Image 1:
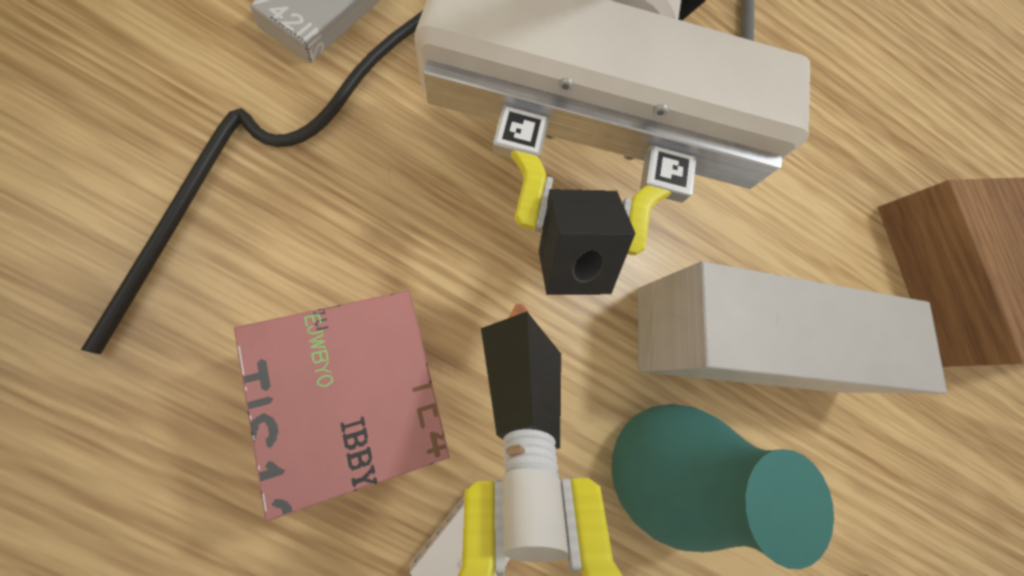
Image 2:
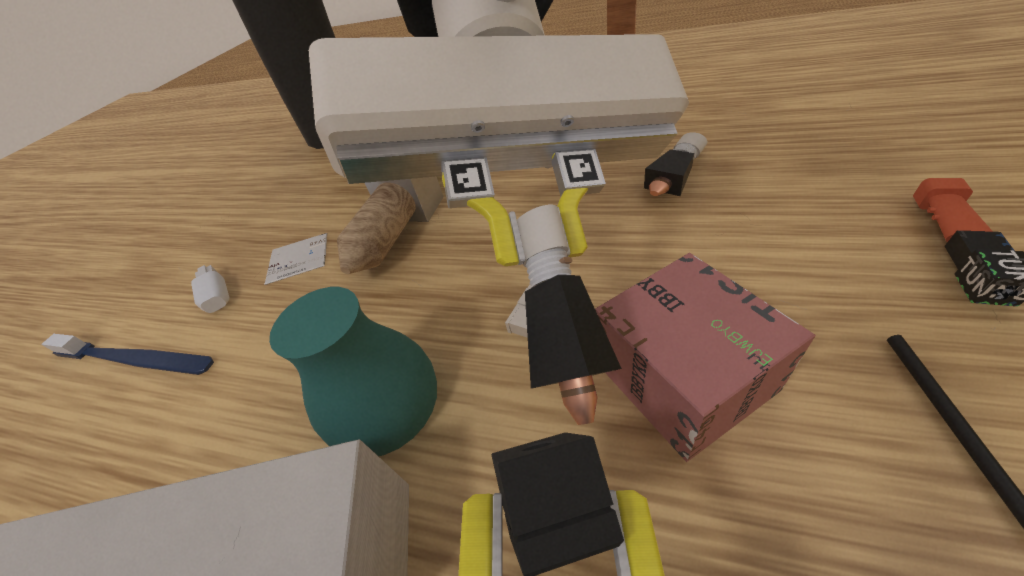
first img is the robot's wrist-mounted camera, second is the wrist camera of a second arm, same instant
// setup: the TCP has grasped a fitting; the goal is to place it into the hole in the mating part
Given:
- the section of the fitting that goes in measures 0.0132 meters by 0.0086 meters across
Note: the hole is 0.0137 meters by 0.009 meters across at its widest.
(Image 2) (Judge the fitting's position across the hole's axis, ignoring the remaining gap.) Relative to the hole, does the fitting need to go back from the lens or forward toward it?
Forward toward the lens, 24.3 mm.
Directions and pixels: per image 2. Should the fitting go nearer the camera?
Yes
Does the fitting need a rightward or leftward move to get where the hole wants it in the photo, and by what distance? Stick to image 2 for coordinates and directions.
Leftward, 15.5 mm
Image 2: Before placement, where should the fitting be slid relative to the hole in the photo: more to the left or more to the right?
It should be slid more to the left.
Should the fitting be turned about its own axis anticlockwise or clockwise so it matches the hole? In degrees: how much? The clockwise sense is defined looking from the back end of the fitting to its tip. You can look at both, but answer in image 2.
Clockwise, 33°
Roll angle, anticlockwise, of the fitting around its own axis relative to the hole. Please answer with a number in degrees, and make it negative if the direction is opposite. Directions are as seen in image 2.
+33
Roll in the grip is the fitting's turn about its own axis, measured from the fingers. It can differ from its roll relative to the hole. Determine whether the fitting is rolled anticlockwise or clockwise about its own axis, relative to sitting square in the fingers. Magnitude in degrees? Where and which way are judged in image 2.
Anticlockwise, 29°
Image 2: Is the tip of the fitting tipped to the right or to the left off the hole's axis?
Left
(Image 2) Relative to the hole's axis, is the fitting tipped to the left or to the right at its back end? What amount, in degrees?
Right, 3°
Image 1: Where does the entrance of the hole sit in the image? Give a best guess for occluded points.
[588, 267]
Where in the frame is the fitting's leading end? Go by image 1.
[520, 308]
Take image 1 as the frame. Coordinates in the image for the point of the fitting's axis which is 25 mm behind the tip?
[524, 369]
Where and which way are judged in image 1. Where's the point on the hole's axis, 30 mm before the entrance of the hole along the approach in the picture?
[610, 344]
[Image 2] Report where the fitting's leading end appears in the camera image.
[585, 423]
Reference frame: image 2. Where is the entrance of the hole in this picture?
[536, 445]
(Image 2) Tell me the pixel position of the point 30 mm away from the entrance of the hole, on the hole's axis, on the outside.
[509, 337]
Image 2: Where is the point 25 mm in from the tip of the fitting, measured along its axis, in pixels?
[567, 347]
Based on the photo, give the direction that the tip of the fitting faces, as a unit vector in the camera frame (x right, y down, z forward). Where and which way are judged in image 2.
[0.20, 0.94, -0.26]
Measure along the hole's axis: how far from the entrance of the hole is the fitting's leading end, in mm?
0.3 mm
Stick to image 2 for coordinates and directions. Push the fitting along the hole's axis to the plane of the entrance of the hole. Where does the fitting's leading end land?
[585, 424]
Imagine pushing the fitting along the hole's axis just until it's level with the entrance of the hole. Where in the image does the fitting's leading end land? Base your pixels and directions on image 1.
[520, 307]
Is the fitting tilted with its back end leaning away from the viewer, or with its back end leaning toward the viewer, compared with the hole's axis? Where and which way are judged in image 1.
Toward
